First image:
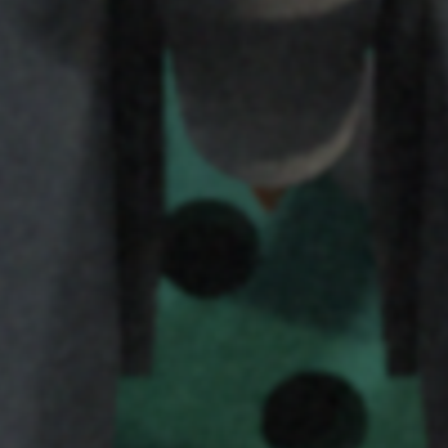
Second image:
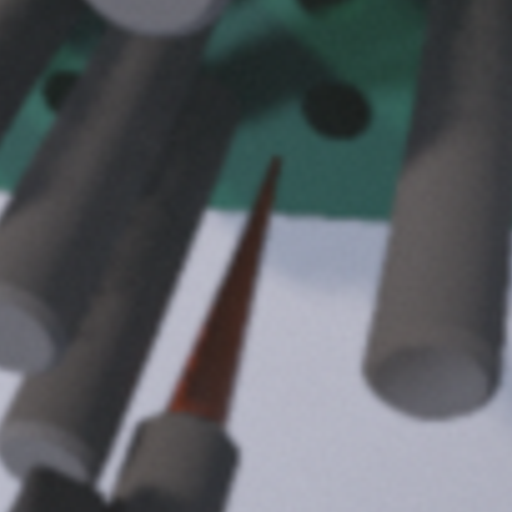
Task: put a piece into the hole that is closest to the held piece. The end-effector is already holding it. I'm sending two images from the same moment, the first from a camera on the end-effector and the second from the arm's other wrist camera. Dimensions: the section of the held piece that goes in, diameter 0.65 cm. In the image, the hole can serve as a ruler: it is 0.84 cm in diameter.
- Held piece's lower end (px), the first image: [268, 204]
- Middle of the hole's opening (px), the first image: [207, 248]
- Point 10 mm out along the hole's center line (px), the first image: [208, 243]
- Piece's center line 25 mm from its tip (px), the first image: [268, 143]
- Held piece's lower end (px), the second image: [277, 159]
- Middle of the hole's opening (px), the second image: [337, 112]
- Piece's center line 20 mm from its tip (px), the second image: [235, 296]
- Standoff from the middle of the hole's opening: 9 mm
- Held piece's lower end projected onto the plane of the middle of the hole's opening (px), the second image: [292, 112]
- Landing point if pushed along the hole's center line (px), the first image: [264, 211]
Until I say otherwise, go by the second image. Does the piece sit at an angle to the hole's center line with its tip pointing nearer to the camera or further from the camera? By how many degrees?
6° nearer
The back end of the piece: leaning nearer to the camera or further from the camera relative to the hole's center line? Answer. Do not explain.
Further
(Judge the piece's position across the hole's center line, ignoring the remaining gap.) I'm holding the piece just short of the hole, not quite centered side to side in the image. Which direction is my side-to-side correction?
Rightward.
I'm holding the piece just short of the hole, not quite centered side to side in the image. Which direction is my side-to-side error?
Leftward.
